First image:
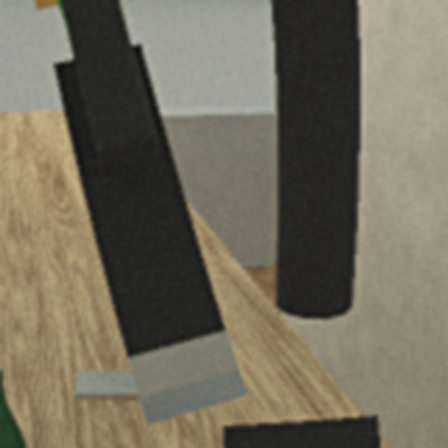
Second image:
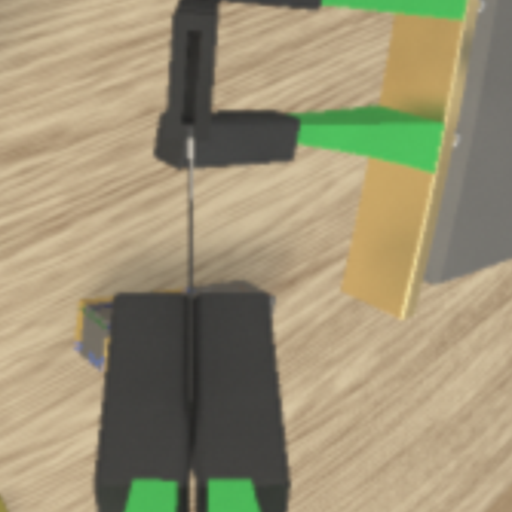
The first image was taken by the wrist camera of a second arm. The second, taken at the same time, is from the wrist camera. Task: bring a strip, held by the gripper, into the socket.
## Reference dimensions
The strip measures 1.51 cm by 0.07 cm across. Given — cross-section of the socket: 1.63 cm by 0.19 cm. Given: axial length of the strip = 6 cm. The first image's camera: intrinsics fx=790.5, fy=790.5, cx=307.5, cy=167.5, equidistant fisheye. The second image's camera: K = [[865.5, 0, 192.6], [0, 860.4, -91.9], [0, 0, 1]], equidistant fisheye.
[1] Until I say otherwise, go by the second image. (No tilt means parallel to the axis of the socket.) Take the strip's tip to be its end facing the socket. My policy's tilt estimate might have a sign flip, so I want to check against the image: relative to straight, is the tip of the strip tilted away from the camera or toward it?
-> The tip is tilted toward the camera.
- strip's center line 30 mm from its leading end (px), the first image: (140, 218)
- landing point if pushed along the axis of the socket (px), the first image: (198, 428)

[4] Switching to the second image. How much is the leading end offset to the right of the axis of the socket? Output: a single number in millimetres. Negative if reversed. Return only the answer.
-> 2.2
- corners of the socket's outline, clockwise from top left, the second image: (188, 31), (200, 31), (193, 124), (182, 123)

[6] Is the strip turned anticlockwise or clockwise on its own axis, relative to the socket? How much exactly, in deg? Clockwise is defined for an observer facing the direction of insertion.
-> anticlockwise, 4 deg

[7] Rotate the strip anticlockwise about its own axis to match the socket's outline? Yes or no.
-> no
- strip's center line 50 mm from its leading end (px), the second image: (191, 382)
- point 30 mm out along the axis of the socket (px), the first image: (284, 229)
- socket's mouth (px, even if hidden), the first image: (298, 423)
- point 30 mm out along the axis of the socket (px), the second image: (181, 128)

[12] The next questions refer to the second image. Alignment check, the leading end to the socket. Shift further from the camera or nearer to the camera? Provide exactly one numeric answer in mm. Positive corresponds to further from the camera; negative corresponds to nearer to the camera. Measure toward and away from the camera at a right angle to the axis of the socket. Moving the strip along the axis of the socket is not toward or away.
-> -14.3

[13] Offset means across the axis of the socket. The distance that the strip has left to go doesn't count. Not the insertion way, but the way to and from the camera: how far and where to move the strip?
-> 14.3 mm closer to the camera
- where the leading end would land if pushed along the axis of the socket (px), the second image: (191, 158)
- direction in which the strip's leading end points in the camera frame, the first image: [0.32, 0.90, -0.30]
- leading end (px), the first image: (197, 410)

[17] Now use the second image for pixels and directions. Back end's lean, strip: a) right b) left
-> a

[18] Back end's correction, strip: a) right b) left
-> b
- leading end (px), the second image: (190, 163)
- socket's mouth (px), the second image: (191, 78)
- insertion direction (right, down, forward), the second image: [0.04, -0.04, 1.00]
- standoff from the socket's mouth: 2.6 mm
